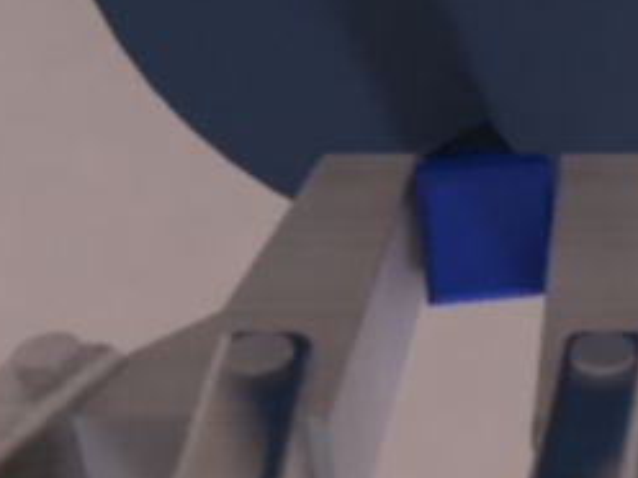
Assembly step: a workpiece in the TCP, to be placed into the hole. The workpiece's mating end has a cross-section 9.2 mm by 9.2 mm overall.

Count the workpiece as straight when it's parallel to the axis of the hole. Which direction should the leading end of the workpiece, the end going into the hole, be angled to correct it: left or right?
right

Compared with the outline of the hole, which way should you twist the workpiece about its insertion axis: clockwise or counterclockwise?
Twist it counterclockwise.

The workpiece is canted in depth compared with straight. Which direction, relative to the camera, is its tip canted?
Away from the camera

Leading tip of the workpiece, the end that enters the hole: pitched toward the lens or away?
Away

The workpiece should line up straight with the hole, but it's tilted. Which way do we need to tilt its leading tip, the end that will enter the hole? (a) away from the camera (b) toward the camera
b
